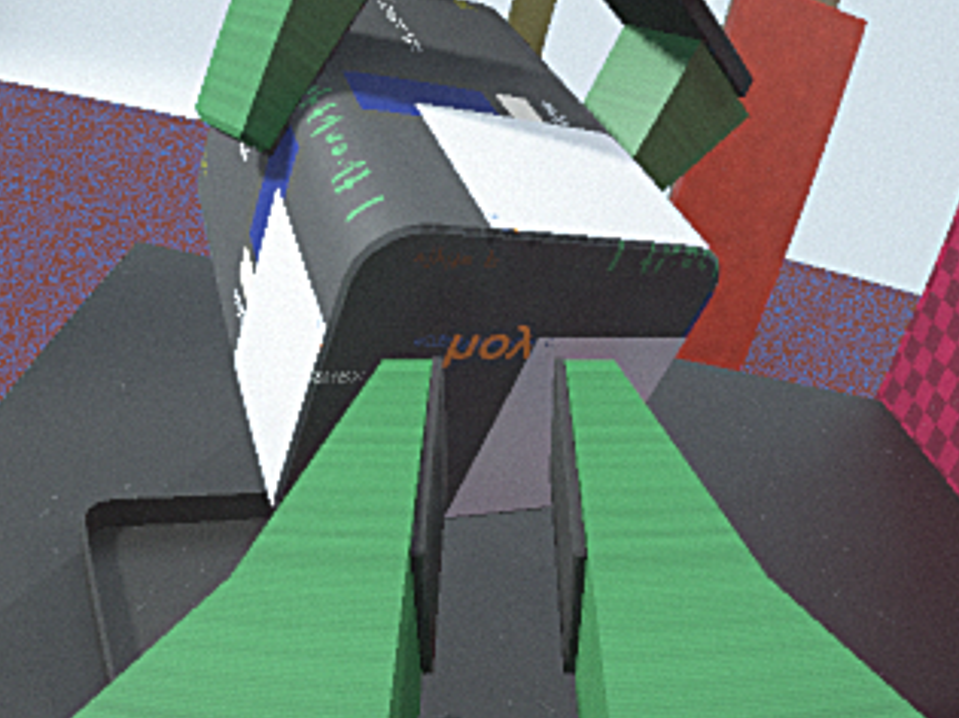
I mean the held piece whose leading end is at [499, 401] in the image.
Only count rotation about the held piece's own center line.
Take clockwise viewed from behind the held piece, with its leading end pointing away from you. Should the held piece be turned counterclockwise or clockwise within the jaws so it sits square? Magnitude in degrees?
counterclockwise, 29.1 degrees
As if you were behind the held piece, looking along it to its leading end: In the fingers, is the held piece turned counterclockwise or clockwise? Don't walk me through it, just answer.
clockwise
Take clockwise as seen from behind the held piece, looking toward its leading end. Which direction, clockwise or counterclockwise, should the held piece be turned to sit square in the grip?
counterclockwise
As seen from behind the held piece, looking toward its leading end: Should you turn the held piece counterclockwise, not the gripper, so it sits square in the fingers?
yes
